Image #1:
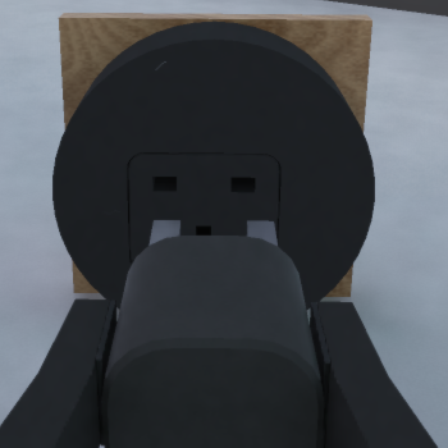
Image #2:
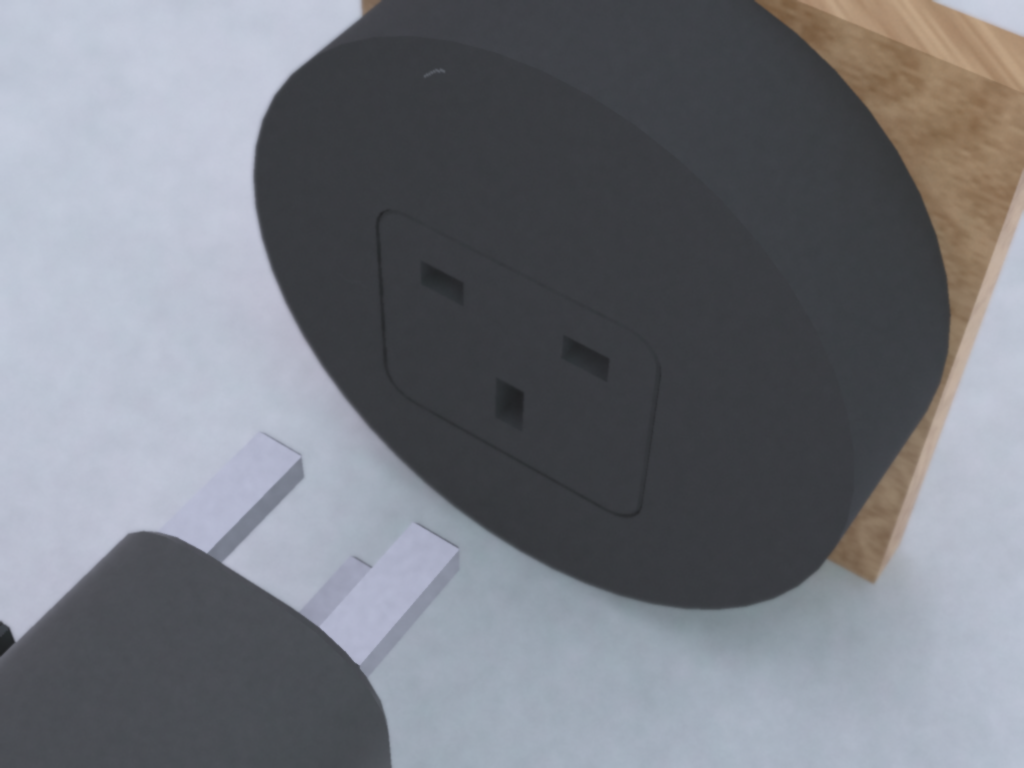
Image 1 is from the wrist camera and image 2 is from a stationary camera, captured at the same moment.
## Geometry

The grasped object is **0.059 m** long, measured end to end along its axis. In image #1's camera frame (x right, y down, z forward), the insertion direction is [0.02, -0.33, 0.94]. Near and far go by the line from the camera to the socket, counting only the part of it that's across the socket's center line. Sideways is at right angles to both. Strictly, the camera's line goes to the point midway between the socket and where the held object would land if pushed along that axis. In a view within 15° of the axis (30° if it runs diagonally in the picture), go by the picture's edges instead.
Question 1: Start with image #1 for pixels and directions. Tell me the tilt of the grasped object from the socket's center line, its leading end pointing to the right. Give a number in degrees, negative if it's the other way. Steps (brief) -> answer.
Leading end at [213, 263]
50 mm back along its center line: [212, 396]
If it were straight, that would be at [212, 396]
The difference has a component of 0.0 px to the left
At about 5.57 px/mm, that's 0.0 / 5.57 = 0.0 mm
Its rear end leans asin(0.0 / 50) = 0° that way
Final answer: 0
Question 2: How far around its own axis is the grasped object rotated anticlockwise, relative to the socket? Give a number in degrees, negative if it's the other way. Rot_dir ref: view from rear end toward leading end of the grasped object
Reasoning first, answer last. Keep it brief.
Across its leading end, its midline runs from [154, 262] to [272, 263]
Matched to the socket, that would run from [154, 262] to [272, 264]
So it's rolled about 0°
Final answer: 0
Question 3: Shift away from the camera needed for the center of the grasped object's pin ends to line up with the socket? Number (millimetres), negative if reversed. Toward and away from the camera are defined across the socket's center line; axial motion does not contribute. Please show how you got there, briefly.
Image #1: leading end at [213, 263], socket at [203, 215]
Image #2: leading end at [364, 543], socket at [510, 368]
Let g be the gap along the axis, d the offset away from image #1's camera, and s the offset to the right in image #1
s ≈ 2.8 mm
In image #1 it looks 11.4 mm out along the axis: 0.42 g + 0.91 d - 0.01 s = 11.4
In image #2 it looks 26.7 mm out along the axis: 0.84 g + 0.5 d - 0.22 s = 26.7
Solving: g = 34.5 mm, d = -3.4 mm
Final answer: +3.4
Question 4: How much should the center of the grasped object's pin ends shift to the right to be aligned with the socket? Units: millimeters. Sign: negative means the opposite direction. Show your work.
Leading end at [213, 263], socket at [203, 215]
Gap along the axis ≈ 34.5 mm
Pushed straight in, it lands at [213, 204]
Its miss has a component of 10.0 px to the right
Scale that way ≈ 3.52 px/mm
Offset = 10.0 / 3.52 = 2.8 mm
Final answer: -2.8
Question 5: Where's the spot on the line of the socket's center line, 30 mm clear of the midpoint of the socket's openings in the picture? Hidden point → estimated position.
[201, 266]
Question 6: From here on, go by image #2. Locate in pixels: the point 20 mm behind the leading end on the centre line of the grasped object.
[253, 666]
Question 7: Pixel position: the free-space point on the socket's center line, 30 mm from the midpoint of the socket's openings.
[370, 522]
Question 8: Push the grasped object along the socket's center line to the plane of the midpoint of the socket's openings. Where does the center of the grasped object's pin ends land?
[529, 362]
